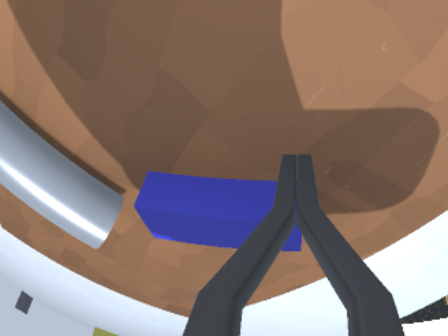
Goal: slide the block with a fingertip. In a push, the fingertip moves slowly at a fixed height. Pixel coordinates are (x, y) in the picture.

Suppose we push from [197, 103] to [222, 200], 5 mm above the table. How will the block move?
It slides along with almost no turn.
